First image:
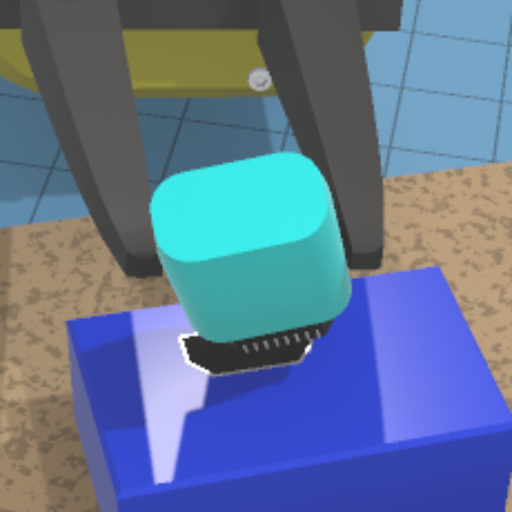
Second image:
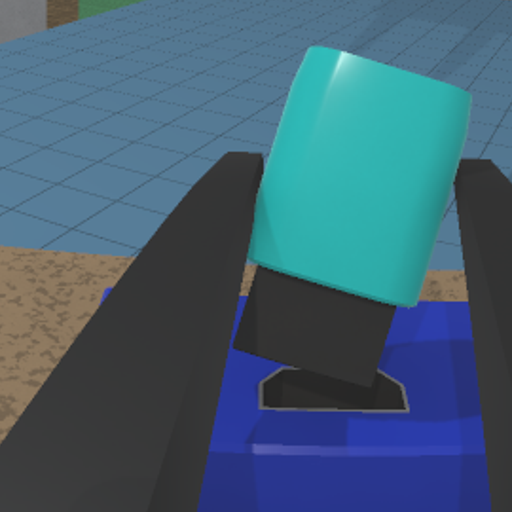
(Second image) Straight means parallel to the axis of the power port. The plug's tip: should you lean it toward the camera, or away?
away
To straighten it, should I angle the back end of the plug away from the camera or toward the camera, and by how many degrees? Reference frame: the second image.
Toward the camera, 25 degrees
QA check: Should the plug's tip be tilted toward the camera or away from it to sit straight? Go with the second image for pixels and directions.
The tip should be tilted 25° away from the camera.
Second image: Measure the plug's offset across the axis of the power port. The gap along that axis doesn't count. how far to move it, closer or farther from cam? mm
farther, 1.1 mm
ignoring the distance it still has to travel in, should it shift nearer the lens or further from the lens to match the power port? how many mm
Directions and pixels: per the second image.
further from the lens, 1.1 mm
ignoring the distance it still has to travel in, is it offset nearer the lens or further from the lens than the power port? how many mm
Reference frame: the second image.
nearer the lens, 1.1 mm
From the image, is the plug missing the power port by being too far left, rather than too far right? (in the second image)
Yes
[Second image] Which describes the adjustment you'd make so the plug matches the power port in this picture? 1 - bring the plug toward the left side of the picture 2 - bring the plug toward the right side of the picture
2
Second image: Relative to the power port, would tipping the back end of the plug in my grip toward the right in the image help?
No
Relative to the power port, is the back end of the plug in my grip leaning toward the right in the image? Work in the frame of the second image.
Yes
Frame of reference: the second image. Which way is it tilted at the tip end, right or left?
left
